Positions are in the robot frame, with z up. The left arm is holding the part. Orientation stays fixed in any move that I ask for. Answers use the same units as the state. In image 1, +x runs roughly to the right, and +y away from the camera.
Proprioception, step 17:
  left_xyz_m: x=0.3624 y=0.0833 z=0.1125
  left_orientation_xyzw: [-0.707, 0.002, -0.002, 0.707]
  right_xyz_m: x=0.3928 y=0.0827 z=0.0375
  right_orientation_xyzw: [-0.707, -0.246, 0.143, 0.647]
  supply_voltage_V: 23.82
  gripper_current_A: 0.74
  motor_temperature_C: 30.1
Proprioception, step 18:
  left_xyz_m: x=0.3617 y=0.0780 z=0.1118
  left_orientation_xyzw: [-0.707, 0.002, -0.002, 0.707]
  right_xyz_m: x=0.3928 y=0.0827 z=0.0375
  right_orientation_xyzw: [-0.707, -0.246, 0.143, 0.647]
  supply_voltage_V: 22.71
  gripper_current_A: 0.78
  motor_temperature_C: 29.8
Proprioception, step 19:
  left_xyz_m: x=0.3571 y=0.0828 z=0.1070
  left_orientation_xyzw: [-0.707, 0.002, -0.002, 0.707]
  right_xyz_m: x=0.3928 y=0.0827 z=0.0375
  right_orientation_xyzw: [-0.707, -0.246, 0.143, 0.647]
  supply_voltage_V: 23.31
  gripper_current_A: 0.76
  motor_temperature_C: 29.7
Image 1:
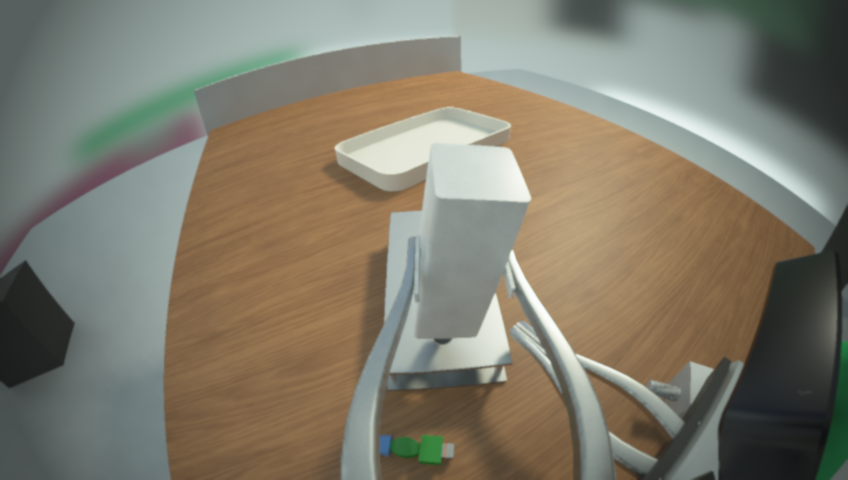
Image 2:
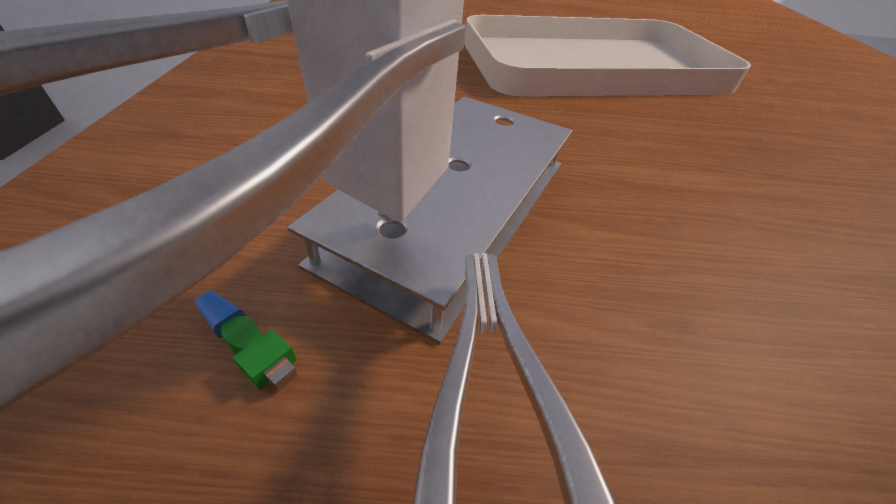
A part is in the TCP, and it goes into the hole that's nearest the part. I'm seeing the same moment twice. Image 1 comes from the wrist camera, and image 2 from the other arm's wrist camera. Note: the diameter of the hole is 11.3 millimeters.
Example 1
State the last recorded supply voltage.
23.31 V

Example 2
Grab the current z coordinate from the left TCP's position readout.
0.1070

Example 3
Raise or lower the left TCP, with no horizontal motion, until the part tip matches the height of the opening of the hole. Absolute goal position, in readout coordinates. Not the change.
x=0.3571 y=0.0828 z=0.1001

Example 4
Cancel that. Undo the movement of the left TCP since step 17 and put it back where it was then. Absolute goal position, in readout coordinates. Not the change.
x=0.3624 y=0.0833 z=0.1125
